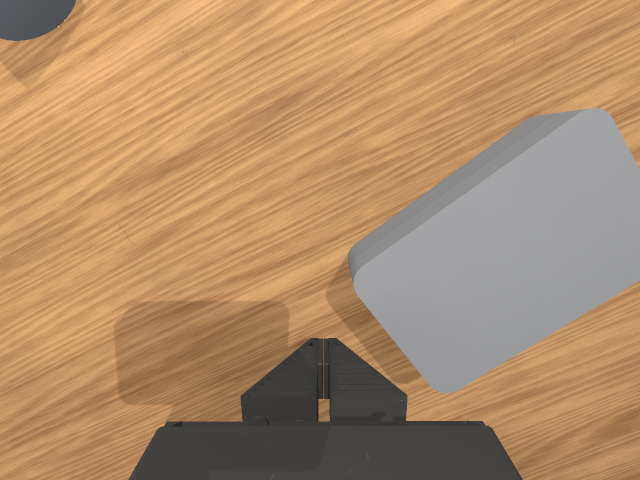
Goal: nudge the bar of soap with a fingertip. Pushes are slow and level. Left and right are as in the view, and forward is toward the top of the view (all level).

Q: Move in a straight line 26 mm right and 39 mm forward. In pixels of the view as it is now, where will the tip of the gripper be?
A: [390, 266]

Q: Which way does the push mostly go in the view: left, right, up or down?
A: up

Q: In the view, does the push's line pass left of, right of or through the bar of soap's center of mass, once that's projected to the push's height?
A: Left of it

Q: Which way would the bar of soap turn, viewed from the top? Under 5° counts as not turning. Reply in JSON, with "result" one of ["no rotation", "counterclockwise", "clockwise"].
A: {"result": "clockwise"}
